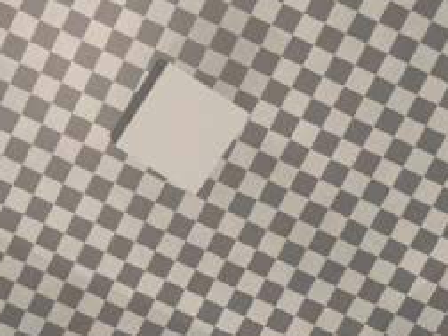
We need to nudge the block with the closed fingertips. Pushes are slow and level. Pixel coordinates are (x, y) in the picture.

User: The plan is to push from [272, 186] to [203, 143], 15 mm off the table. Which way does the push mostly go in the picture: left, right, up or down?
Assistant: left

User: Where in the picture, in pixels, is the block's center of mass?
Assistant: [176, 125]

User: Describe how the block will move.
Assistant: It slides along with almost no turn.
